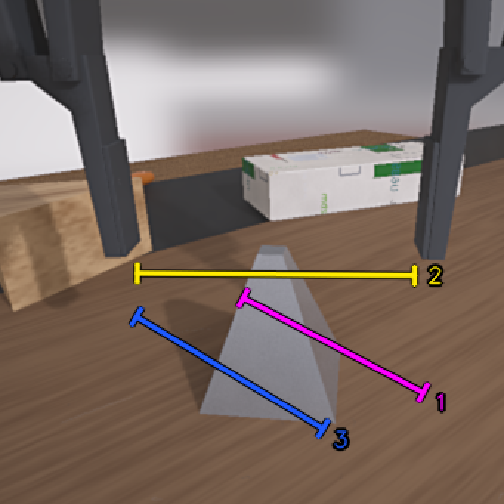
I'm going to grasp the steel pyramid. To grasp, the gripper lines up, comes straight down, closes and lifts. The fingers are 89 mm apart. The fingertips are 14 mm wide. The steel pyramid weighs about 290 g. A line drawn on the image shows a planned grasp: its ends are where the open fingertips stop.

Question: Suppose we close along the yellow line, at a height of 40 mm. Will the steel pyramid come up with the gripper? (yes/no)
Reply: yes
